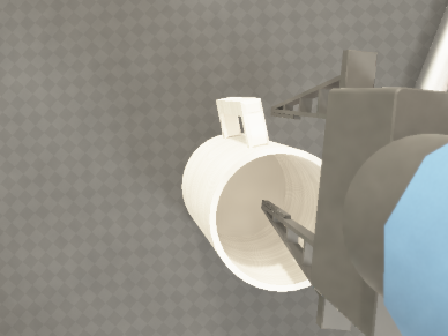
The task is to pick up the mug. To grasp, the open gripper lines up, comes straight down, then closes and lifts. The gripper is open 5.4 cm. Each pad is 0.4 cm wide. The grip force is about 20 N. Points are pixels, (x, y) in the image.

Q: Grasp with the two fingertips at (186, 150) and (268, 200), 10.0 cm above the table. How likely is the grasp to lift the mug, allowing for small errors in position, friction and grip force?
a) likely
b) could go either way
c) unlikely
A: b
